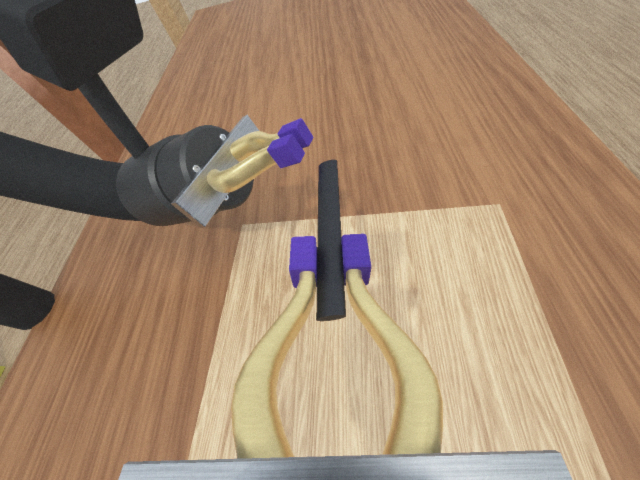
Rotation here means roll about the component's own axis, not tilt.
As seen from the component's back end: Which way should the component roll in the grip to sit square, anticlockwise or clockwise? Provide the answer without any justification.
Clockwise

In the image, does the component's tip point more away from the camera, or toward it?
Away

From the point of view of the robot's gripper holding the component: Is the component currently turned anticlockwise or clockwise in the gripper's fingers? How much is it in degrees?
Anticlockwise, 19.0 degrees

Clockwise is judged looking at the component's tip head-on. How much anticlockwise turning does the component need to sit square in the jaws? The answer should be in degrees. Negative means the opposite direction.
19.0
